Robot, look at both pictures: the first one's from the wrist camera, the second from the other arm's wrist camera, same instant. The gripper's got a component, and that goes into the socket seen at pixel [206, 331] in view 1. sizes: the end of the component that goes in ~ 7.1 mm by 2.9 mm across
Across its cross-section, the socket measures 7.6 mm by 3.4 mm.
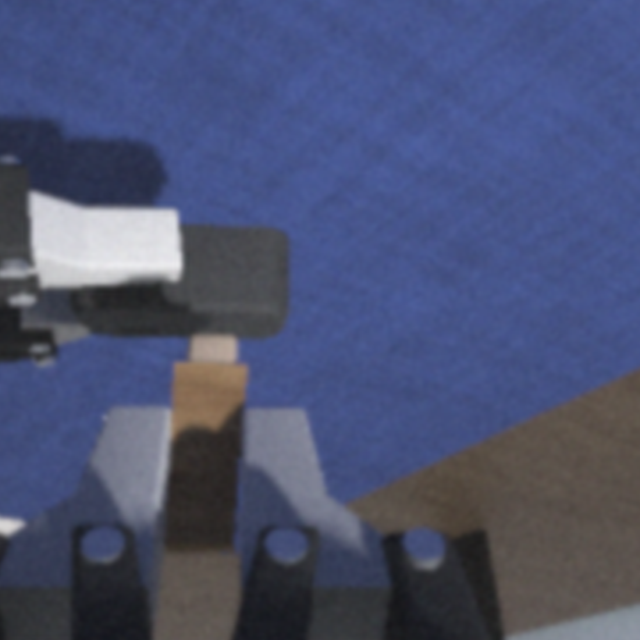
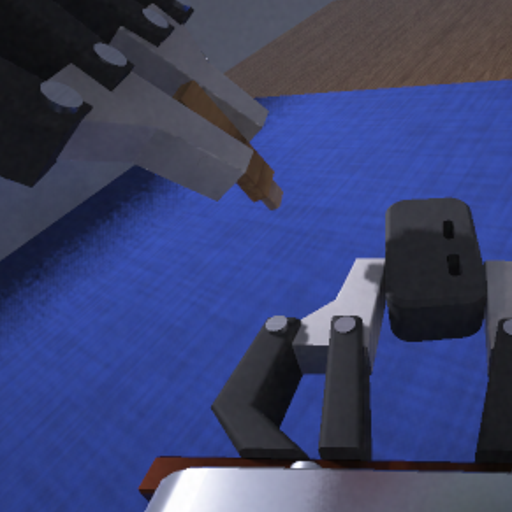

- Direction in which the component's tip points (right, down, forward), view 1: [0.01, -0.85, 0.53]
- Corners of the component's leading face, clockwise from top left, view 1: (187,334), (237,336), (237,347), (188,345)
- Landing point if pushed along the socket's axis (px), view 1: (214,265)
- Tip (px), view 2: (276,200)
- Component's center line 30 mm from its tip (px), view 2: (185,97)
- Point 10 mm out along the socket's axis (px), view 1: (205,381)
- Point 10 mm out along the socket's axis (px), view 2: (449,201)
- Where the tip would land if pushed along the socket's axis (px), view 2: (288,233)
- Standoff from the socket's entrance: 11.5 mm

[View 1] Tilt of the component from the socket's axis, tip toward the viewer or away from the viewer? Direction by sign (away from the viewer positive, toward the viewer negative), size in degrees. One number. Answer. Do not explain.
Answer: +20

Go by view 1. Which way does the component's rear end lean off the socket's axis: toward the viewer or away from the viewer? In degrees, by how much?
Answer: Toward, 20°
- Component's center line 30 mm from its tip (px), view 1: (200,538)
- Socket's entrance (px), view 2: (448,229)

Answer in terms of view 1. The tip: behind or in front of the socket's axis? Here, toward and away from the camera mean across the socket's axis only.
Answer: In front

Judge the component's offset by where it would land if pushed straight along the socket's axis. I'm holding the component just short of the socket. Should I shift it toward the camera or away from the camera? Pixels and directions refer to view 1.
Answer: I should shift it away from the camera.
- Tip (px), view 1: (212,340)

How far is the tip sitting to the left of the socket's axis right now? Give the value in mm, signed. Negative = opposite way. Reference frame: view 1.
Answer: -1.1

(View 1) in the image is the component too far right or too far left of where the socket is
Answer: too far right

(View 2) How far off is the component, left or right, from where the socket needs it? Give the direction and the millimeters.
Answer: 43.0 mm left

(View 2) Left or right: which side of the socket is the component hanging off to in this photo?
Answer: left

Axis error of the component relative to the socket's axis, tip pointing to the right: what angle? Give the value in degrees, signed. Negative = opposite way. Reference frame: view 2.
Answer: +20
